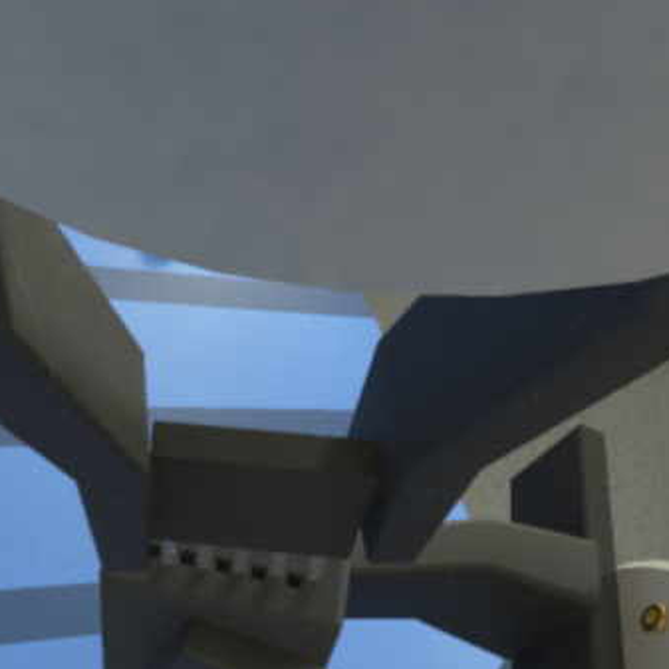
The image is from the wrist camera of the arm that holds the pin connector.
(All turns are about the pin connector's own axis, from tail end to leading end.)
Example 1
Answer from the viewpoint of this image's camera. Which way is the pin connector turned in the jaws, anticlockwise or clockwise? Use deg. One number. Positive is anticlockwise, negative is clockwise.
-8
